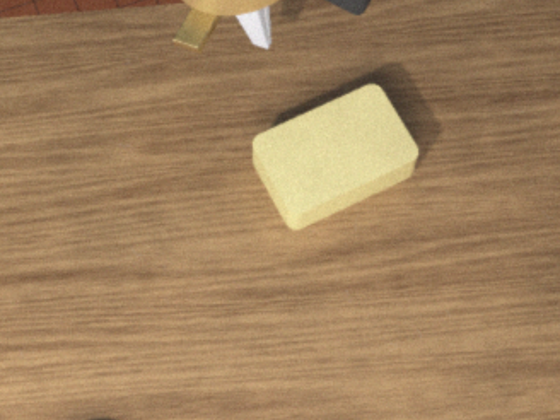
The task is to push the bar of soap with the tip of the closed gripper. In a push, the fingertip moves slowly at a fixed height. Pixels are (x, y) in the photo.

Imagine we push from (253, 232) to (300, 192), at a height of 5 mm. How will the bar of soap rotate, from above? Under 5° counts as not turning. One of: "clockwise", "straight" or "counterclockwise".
straight
